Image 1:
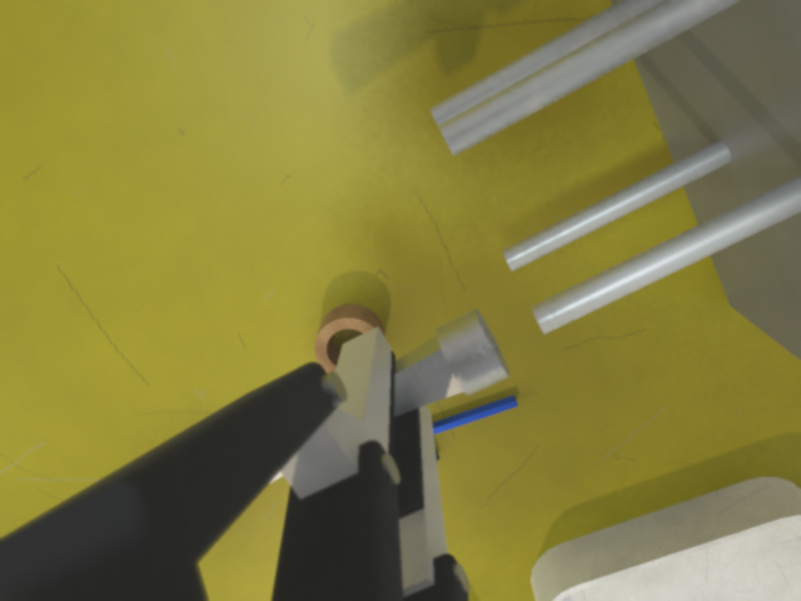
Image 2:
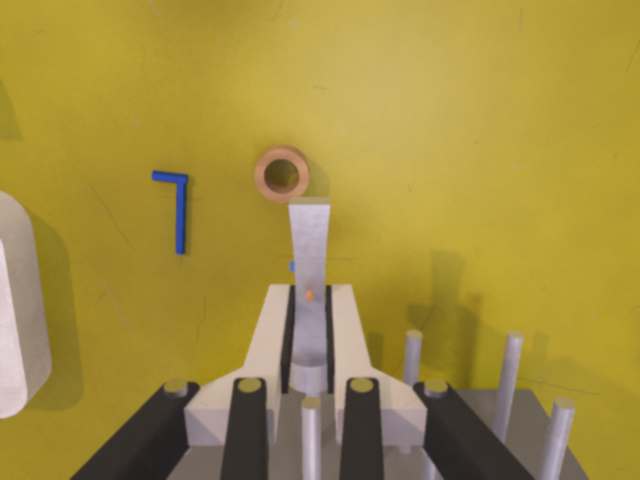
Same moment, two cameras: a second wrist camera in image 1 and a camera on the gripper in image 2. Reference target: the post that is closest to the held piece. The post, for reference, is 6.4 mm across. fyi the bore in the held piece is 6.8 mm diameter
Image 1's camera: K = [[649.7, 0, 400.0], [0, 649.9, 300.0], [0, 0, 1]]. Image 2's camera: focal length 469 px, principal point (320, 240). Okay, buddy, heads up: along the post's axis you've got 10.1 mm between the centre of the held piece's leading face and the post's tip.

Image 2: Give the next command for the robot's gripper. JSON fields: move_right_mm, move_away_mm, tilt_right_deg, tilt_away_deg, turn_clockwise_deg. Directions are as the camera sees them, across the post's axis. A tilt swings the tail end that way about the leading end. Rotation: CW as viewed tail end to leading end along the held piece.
{"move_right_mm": 0.0, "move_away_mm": 0.0, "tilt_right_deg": 0, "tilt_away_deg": 0, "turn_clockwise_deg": 0}
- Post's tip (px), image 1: (537, 320)
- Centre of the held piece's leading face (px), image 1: (493, 341)
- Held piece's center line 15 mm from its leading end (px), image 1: (430, 372)
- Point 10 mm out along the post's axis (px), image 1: (493, 341)
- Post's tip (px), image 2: (311, 402)
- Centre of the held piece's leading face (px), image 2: (311, 377)
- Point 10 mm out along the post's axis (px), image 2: (311, 377)
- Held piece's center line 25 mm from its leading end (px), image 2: (310, 308)
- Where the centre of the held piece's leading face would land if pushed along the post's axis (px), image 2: (311, 402)
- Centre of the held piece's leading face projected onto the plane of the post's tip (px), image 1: (537, 320)
